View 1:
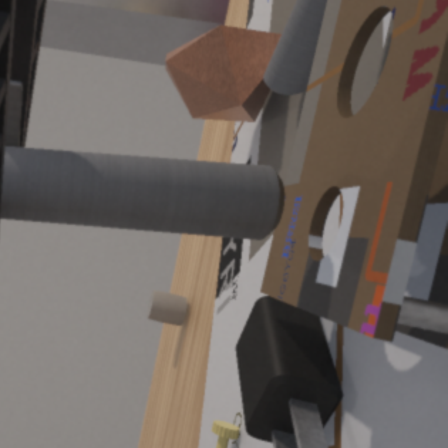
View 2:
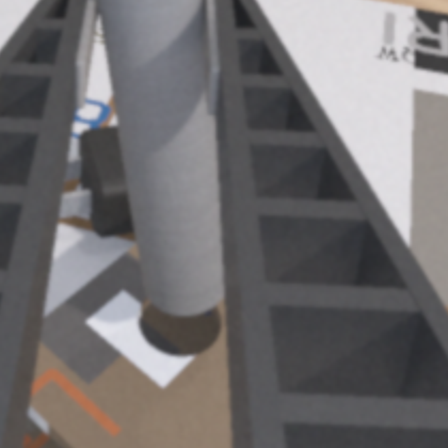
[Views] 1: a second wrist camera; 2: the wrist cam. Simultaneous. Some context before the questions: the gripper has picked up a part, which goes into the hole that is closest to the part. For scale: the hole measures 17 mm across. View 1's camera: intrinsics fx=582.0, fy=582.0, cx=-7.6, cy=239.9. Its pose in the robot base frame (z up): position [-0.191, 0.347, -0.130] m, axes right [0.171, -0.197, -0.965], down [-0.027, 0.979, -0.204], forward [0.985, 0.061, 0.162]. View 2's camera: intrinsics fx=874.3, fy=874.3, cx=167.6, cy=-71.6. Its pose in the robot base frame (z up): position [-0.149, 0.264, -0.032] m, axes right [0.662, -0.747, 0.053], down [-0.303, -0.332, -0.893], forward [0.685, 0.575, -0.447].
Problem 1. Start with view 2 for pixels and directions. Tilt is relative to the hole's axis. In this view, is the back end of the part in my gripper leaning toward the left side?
Yes
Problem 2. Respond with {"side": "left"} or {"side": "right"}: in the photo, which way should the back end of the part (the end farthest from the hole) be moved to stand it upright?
{"side": "right"}
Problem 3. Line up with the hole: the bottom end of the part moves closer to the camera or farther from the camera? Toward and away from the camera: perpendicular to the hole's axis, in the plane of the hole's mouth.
Farther
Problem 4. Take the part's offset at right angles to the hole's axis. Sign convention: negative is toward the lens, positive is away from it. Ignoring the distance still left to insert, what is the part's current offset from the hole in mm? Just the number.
-2.1
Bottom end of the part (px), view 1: (272, 203)
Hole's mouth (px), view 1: (324, 223)
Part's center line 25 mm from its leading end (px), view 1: (159, 194)
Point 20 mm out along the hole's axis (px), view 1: (232, 206)
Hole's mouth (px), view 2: (179, 319)
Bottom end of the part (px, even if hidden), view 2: (187, 286)
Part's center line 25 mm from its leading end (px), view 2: (174, 187)
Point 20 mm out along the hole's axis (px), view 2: (185, 246)
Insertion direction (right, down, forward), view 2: [-0.05, 0.89, 0.45]
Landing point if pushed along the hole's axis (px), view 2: (184, 329)
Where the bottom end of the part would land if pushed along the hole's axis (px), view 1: (328, 214)
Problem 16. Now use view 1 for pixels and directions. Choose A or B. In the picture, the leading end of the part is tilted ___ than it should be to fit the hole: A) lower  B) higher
B
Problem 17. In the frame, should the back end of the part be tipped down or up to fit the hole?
up
